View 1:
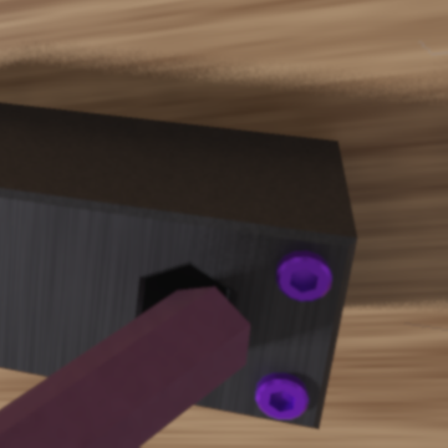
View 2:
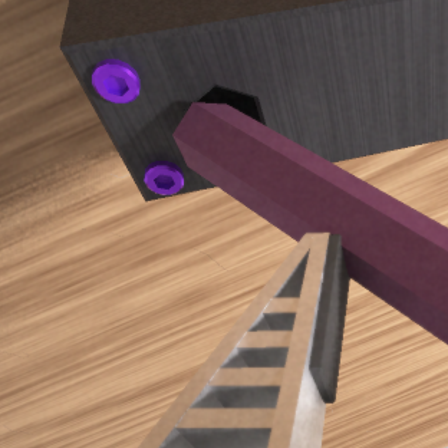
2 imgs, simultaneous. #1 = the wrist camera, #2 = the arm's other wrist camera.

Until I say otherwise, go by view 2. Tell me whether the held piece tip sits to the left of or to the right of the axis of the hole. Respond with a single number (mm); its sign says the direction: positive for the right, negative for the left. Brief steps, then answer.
Tip at (206, 134), hole at (227, 122)
Gap along the axis ≈ 2.8 mm
Pushed straight in, it lands at (205, 125)
Its miss has a component of 22.1 px to the left
Scale that way ≈ 6.22 px/mm
Offset = 22.1 / 6.22 = 3.6 mm
Final answer: -3.6
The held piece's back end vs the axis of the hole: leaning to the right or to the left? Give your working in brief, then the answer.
Tip at (206, 134)
50 mm back along its center line: (431, 274)
If it were straight, that would be at (231, 388)
The difference has a component of 210.0 px to the right
At about 8.41 px/mm, that's 210.0 / 8.41 = 25.0 mm
Its back end leans asin(25.0 / 50) = 30° that way, so its tip points to the left
Final answer: right
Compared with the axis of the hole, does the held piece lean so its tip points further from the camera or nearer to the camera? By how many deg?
10° further
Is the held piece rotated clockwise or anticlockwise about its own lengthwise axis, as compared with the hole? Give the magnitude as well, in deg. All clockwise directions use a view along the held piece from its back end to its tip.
2° anticlockwise
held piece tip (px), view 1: (212, 325)
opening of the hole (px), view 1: (185, 307)
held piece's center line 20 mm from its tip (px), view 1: (115, 395)
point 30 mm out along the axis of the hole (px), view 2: (244, 243)
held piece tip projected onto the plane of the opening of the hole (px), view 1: (213, 314)
